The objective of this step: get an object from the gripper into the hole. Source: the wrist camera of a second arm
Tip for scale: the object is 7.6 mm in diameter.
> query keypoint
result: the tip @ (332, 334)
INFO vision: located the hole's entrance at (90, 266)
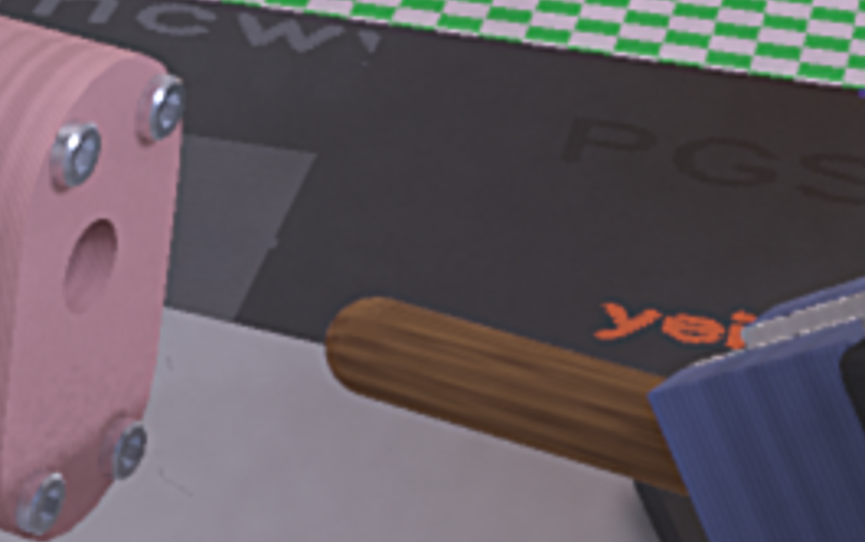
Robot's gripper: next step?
Tilt the object's tail end 2.5° farther from the camera, pivoting on its tip. Shift the object 0.5 mm down in the image. Then push it straight in.
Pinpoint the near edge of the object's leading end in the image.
(322, 331)
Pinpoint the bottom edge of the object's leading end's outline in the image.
(325, 356)
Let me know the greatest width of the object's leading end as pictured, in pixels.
46 px
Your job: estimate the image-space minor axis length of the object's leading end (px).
20 px
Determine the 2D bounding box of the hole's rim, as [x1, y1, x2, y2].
[63, 218, 117, 314]
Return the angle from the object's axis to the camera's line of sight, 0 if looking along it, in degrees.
64.7°
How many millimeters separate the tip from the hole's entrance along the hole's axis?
20.7 mm
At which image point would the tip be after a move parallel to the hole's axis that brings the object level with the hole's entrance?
(94, 260)
